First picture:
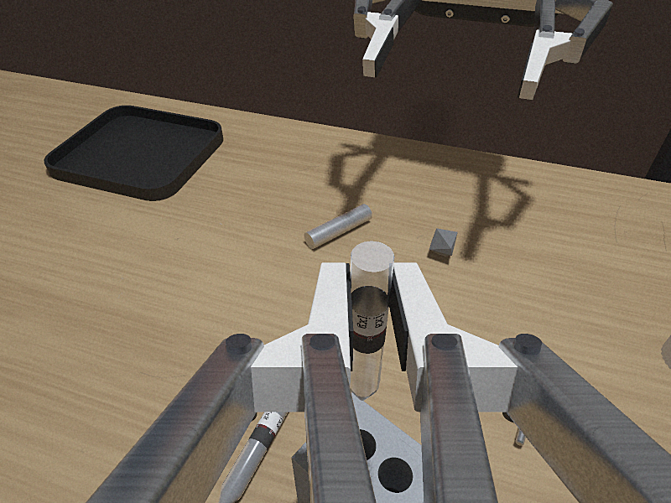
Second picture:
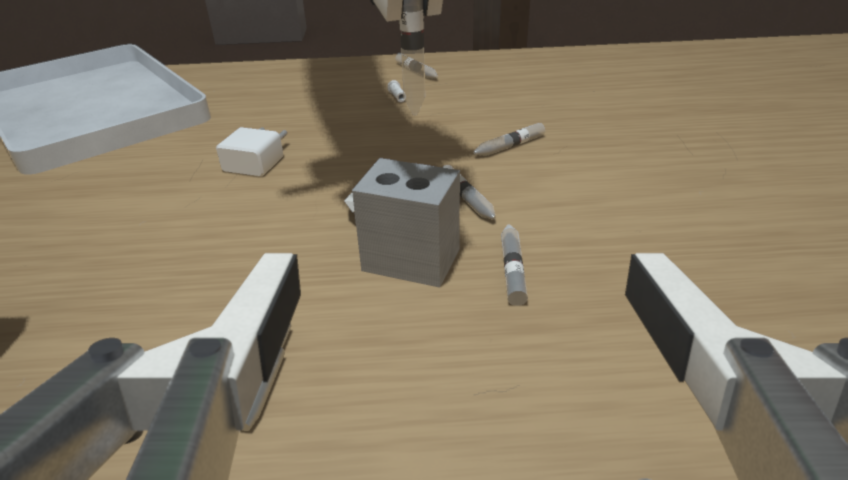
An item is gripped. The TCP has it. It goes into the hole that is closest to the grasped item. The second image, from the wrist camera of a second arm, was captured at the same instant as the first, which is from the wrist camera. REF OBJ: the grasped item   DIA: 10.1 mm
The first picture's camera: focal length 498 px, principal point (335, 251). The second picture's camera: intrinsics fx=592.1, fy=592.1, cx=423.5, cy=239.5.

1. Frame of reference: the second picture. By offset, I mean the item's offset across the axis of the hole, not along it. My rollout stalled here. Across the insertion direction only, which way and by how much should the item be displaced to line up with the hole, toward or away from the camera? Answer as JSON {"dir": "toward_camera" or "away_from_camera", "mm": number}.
{"dir": "toward_camera", "mm": 1.1}
